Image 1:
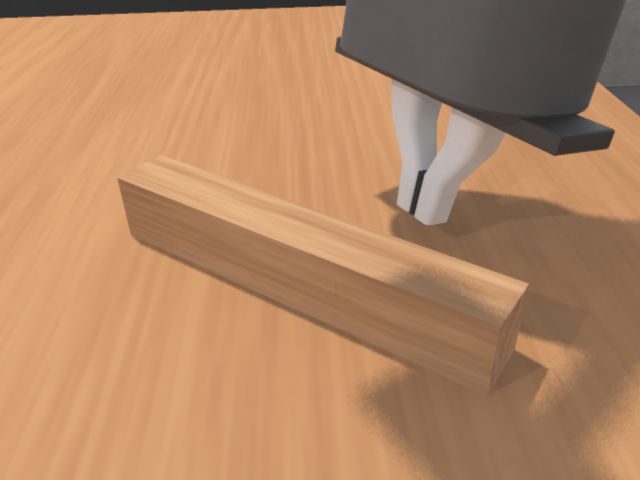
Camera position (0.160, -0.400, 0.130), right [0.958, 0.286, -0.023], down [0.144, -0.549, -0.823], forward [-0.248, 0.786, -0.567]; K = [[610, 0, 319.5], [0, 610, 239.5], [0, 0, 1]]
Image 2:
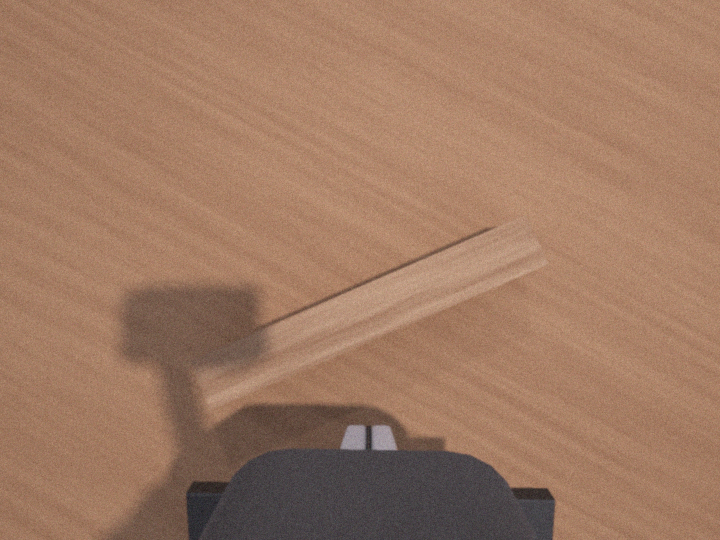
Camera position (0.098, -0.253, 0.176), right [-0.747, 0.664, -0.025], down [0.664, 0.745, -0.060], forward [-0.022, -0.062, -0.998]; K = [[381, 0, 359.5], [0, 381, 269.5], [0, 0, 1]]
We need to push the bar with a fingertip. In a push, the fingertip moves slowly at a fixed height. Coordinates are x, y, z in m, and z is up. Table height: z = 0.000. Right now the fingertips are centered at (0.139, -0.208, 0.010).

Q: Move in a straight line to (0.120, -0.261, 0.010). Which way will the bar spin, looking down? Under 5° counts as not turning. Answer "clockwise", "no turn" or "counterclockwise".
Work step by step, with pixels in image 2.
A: The push goes from (368, 437) to (319, 312).
In image 2, it goes mostly up.
The center of mass is at (368, 310).
The push's line passes left of the center of mass.
Pushing up, left of the center of mass, turns it clockwise.
Answer: clockwise
